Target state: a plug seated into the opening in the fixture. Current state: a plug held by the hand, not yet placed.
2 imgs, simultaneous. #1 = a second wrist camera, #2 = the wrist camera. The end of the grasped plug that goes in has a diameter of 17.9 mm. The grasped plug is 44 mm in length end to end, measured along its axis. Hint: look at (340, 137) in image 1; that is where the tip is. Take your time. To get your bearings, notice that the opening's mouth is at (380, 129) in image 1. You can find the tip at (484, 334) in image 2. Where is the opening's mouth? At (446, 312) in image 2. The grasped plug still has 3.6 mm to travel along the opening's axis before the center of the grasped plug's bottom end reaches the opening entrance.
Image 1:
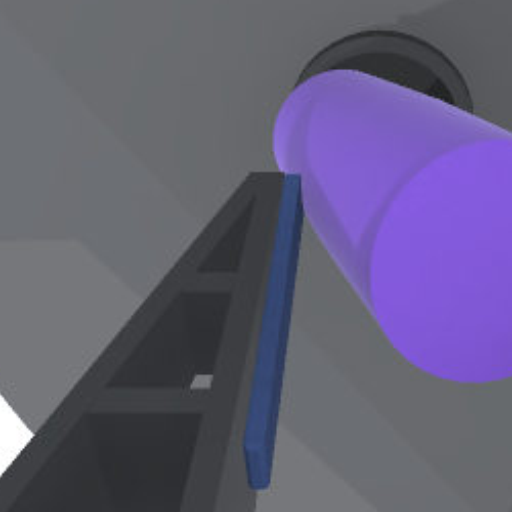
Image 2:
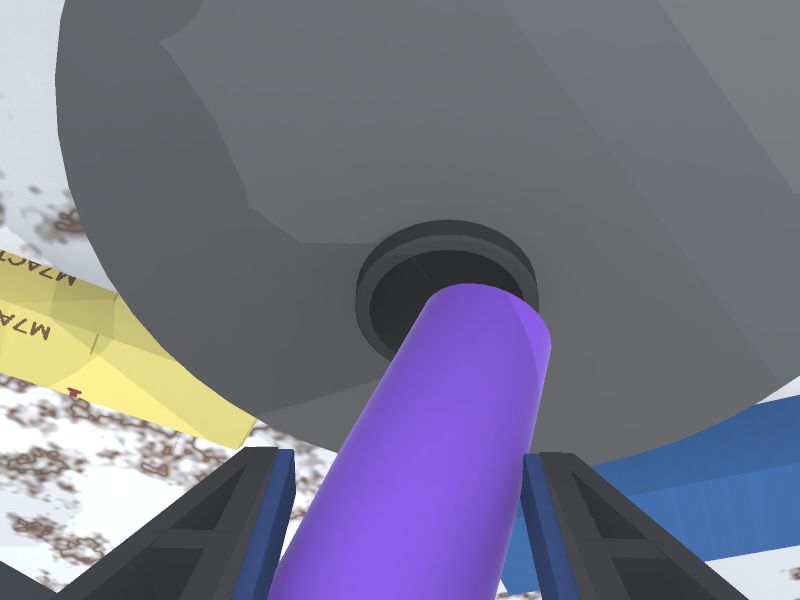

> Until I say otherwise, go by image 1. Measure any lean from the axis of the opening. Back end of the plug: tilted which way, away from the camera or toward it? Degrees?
Toward the camera, 8°
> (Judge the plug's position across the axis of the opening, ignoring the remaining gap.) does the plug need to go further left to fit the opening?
no
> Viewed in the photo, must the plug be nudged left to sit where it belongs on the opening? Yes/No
No
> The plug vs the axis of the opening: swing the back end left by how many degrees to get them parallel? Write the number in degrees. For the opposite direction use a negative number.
18
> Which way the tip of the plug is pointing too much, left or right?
It points too much to the left.
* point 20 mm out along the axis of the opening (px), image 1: (373, 189)
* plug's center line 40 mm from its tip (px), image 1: (472, 246)
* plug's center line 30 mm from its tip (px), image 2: (394, 566)
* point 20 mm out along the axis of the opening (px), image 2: (451, 445)
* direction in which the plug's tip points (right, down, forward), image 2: [0.34, -0.66, 0.67]
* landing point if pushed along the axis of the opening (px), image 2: (482, 314)
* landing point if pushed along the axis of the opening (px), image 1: (342, 127)
